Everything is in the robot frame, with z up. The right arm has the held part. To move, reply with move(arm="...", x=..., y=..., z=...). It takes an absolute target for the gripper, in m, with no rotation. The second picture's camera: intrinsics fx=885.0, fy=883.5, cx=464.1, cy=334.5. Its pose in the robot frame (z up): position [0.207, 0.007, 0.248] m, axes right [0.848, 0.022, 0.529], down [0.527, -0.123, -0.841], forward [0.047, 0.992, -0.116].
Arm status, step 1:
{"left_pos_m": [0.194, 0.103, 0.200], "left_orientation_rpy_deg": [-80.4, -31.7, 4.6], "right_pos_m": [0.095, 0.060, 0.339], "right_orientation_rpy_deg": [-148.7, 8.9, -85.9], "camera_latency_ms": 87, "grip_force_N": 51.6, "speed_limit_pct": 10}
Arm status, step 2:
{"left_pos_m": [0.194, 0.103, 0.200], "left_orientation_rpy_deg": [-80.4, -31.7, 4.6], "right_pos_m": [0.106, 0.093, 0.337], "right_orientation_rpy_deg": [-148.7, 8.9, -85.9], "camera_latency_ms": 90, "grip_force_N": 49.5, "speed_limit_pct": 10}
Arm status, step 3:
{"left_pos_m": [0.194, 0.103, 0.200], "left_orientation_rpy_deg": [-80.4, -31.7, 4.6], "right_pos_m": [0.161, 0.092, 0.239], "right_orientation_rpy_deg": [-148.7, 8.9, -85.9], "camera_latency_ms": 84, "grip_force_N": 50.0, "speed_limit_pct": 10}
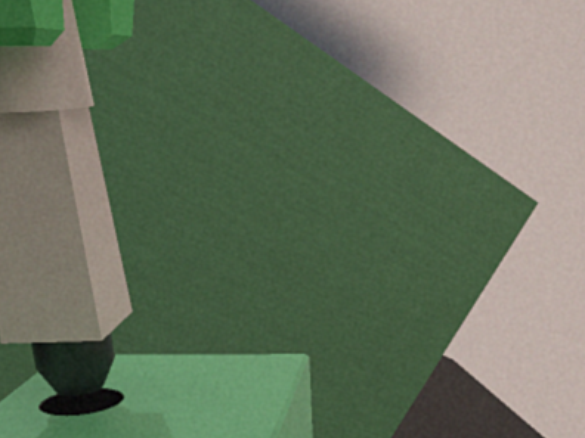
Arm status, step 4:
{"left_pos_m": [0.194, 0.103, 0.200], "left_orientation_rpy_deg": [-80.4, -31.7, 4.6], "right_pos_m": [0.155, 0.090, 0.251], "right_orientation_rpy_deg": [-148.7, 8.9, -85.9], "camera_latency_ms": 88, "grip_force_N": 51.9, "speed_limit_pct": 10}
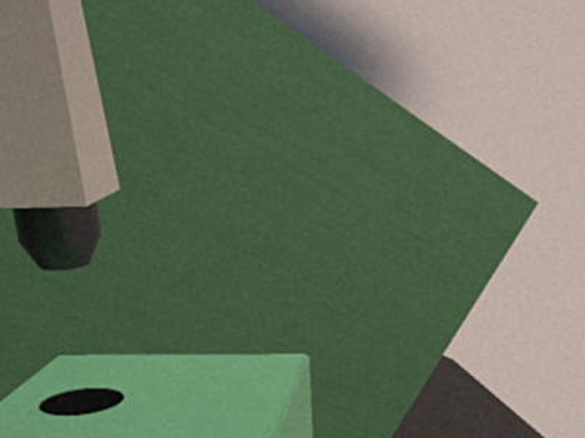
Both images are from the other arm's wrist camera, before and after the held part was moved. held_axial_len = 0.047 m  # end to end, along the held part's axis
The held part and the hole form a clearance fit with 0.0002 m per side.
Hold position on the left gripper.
move(arm="left", x=0.194, y=0.103, z=0.200)

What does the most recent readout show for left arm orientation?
[-80.4, -31.7, 4.6]

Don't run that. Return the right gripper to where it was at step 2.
move(arm="right", x=0.106, y=0.093, z=0.337)
